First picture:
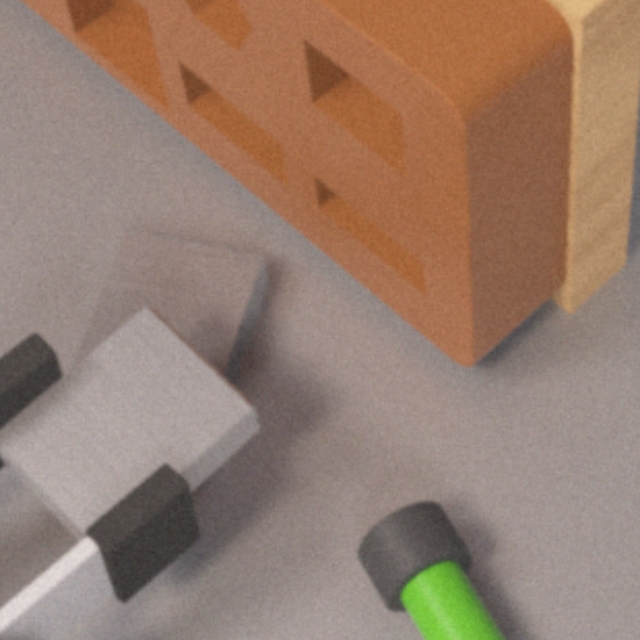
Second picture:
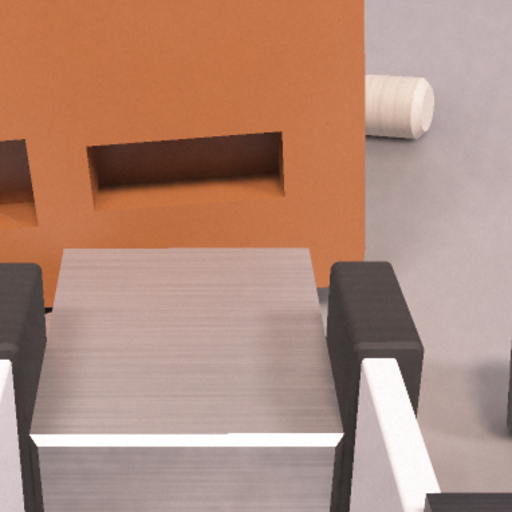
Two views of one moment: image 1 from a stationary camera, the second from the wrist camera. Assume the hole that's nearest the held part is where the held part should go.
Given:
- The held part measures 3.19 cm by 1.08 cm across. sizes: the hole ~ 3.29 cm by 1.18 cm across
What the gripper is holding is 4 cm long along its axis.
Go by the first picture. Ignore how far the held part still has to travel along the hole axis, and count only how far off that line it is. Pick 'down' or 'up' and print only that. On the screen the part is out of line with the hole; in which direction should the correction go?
down
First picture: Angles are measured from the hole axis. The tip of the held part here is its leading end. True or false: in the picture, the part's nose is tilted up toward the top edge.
True
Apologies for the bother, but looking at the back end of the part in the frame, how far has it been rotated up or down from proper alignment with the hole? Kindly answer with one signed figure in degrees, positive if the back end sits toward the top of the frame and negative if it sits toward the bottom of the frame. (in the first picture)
-2°
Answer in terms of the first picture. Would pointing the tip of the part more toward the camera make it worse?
Yes
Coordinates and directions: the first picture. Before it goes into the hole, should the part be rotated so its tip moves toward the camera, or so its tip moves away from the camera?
It should be rotated so its tip moves away from the camera.
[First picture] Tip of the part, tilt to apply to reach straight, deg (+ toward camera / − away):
-5°
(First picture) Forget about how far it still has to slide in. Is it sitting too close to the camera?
Yes
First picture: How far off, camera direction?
1.1 mm too close to the camera.
